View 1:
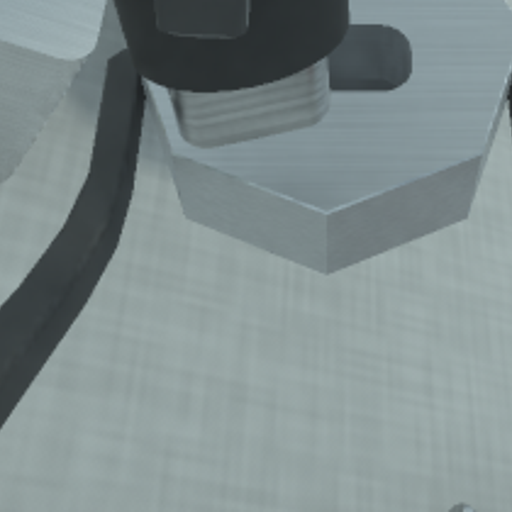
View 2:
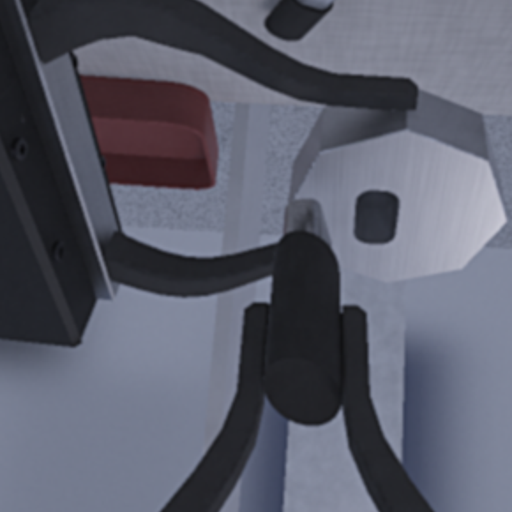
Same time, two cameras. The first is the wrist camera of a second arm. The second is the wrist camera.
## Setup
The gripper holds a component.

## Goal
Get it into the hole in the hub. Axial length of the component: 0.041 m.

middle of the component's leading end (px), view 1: (253, 108)
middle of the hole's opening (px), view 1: (338, 57)
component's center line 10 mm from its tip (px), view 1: (243, 48)
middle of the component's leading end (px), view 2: (308, 225)
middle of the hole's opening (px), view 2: (376, 218)
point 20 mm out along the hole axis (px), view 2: (375, 287)
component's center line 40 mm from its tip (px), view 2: (302, 388)
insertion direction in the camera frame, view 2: [0.10, -0.72, 0.69]
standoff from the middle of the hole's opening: 11.6 mm
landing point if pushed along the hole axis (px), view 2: (312, 186)
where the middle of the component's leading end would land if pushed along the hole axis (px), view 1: (259, 164)
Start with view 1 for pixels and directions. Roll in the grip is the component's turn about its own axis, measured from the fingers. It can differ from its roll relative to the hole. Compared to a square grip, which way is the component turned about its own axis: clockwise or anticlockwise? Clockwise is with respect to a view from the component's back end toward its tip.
anticlockwise
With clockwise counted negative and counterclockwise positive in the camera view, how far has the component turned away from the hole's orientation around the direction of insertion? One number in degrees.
+13°
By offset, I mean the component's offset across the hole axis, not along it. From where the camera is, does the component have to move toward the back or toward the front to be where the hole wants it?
back
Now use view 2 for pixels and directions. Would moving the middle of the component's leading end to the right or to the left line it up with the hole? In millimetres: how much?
right, 14.7 mm
